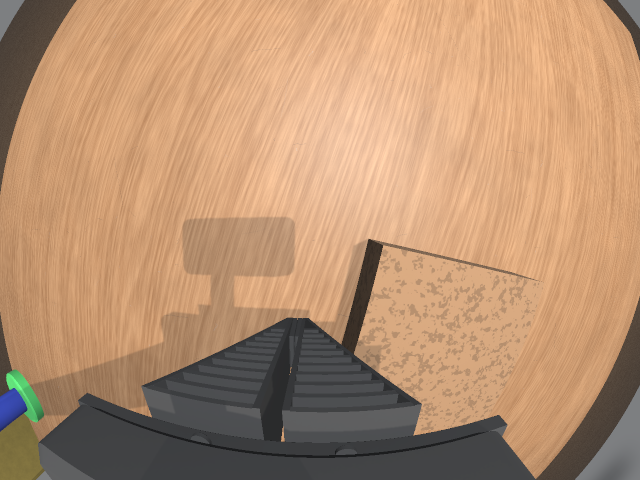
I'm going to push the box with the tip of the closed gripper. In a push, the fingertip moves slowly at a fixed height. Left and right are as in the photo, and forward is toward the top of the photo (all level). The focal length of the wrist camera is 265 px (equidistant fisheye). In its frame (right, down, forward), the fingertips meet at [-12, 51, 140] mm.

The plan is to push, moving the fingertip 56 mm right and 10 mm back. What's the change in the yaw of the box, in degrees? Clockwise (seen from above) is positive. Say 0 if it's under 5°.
0

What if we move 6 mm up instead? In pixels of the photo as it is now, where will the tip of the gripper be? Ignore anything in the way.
[297, 336]
